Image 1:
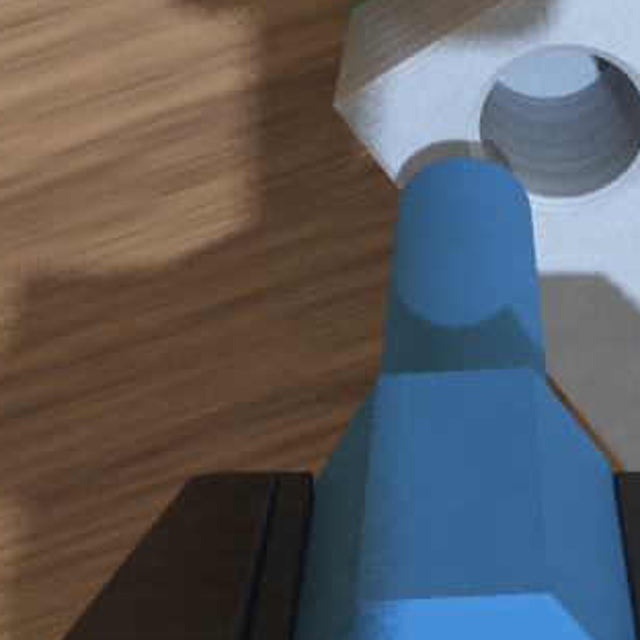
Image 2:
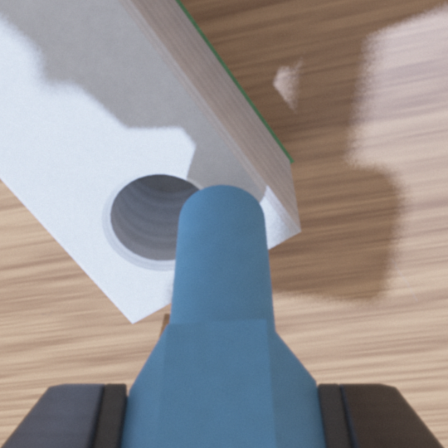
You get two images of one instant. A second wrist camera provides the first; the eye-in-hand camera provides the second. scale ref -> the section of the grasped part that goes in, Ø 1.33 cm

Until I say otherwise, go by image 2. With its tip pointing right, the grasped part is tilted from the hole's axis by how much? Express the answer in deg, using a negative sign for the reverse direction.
0.0
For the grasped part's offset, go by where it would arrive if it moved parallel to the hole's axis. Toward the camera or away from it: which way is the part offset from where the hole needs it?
Toward
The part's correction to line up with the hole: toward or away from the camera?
Away
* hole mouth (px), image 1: (563, 132)
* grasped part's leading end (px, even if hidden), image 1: (463, 209)
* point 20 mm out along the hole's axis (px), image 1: (580, 242)
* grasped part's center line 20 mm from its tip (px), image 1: (463, 336)
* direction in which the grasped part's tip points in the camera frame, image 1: [0.00, -0.44, 0.90]
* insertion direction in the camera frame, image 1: [0.00, -0.44, 0.90]
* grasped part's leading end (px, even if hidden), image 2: (222, 218)
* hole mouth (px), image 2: (160, 222)
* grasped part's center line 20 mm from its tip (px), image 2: (222, 299)
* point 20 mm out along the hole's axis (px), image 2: (150, 298)
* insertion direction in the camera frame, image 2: [0.00, -0.44, 0.90]
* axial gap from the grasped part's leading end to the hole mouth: 6.7 mm
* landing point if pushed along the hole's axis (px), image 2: (222, 196)
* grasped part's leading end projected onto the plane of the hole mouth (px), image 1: (463, 175)
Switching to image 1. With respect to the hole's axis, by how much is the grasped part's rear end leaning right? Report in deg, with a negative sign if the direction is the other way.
0.0
